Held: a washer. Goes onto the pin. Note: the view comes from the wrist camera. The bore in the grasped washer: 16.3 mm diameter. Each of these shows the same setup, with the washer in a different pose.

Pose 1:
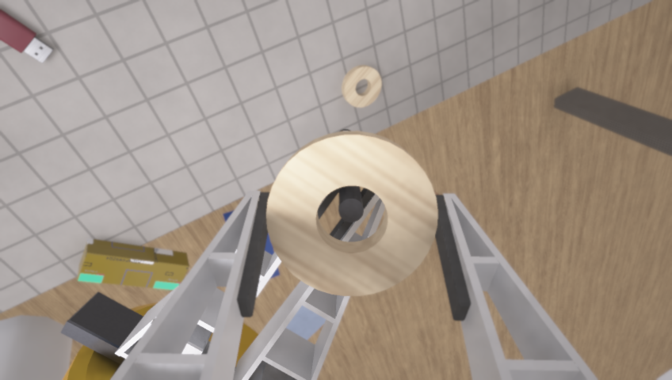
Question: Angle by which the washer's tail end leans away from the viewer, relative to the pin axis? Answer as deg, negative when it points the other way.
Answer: 0.0

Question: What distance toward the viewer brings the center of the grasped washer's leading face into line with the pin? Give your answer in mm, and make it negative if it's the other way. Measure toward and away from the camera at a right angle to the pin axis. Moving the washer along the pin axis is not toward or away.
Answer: 0

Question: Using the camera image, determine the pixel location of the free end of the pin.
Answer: x=351, y=210

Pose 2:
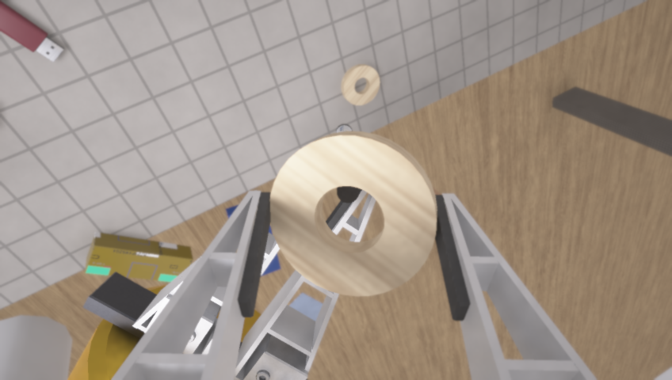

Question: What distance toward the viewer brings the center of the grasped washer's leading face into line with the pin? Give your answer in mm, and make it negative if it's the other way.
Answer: 1

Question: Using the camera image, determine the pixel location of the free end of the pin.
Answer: x=348, y=192

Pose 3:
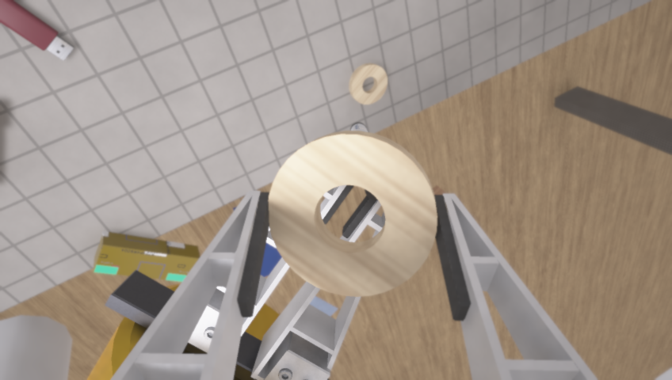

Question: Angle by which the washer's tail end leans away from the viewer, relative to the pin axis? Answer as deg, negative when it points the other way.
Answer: -2.7

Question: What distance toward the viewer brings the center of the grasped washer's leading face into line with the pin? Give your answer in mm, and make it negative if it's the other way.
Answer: 1

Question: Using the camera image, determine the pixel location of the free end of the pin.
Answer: x=376, y=189

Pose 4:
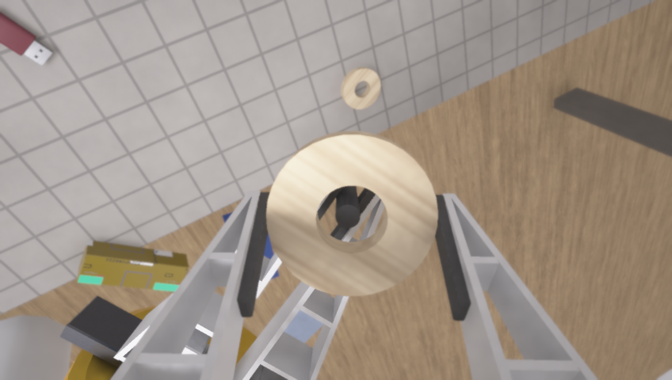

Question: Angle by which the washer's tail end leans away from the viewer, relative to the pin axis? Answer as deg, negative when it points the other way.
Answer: -0.1

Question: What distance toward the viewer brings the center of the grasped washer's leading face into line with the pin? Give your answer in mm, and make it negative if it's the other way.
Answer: -2

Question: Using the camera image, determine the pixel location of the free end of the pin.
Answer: x=347, y=216

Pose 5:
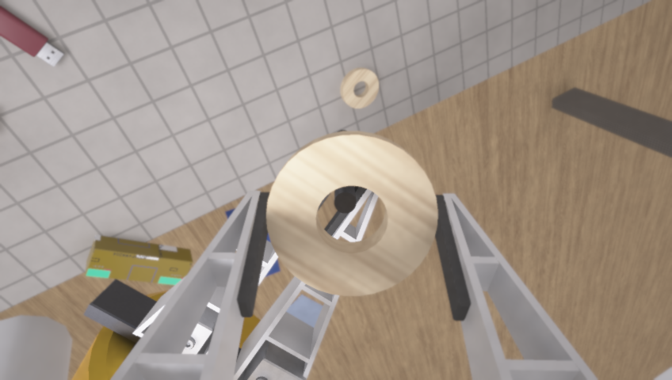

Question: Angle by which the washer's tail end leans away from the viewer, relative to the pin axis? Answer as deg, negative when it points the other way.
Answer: 0.1

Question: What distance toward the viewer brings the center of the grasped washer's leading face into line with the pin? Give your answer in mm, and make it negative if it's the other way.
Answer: -2

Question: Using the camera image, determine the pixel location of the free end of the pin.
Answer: x=345, y=202

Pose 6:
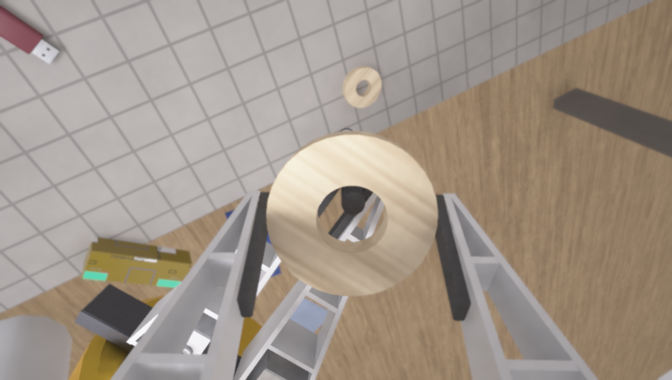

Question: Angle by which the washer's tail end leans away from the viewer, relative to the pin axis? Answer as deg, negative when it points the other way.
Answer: 0.1

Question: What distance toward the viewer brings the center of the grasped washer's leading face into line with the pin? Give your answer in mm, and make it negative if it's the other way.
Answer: 0

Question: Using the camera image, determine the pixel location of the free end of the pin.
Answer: x=353, y=203

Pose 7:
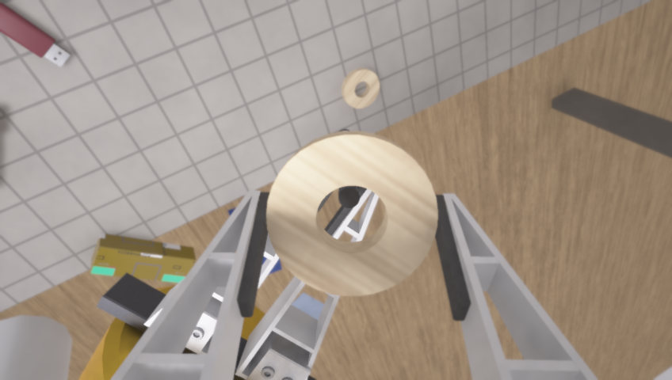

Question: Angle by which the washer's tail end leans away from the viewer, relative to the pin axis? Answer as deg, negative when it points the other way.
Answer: 0.0

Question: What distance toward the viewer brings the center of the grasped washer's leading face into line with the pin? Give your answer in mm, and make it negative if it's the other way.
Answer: -3

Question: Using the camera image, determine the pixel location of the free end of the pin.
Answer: x=349, y=198

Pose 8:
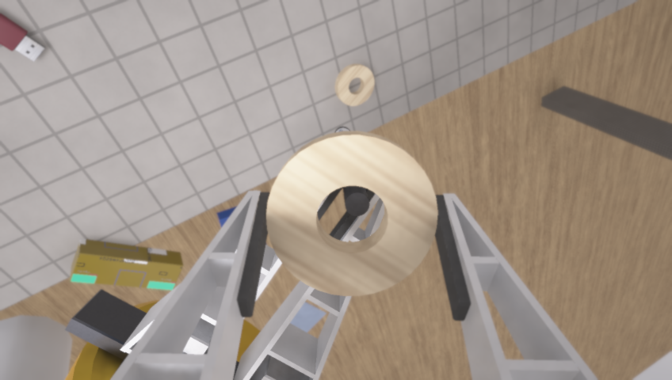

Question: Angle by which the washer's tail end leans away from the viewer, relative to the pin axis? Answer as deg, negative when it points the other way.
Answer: 0.0

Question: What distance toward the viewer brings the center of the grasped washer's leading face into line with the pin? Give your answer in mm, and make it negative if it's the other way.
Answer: 0

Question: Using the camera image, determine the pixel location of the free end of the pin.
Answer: x=357, y=204
